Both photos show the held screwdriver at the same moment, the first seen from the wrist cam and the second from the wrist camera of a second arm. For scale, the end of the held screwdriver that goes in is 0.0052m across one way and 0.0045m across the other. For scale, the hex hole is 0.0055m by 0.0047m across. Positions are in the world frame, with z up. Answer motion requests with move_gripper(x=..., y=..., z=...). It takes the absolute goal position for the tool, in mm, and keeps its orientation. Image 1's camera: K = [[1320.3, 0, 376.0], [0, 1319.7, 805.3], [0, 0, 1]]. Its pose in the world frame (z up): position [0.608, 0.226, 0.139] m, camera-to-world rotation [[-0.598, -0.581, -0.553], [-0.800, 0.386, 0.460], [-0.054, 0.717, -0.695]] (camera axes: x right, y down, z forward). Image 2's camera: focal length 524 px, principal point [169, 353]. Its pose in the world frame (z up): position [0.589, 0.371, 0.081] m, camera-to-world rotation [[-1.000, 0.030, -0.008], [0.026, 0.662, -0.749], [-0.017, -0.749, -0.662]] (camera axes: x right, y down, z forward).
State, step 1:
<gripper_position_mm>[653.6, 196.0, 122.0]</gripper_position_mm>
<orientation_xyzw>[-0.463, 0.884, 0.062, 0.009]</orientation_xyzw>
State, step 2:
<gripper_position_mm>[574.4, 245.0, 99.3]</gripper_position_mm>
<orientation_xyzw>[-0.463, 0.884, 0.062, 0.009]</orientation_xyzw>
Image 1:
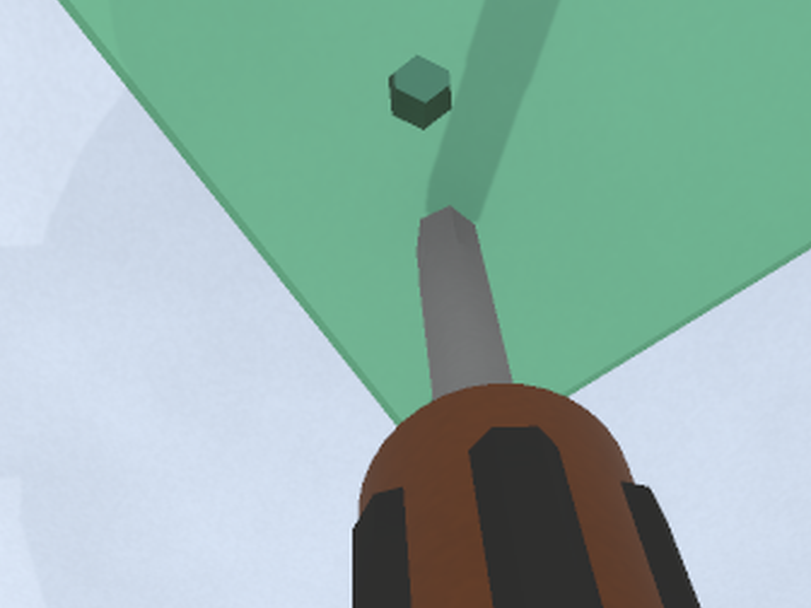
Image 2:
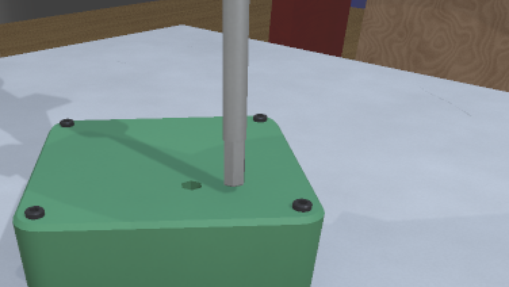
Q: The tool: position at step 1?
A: [653.6, 196.0, 122.0]
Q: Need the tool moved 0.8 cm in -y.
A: move_gripper(x=574.4, y=237.0, z=99.3)
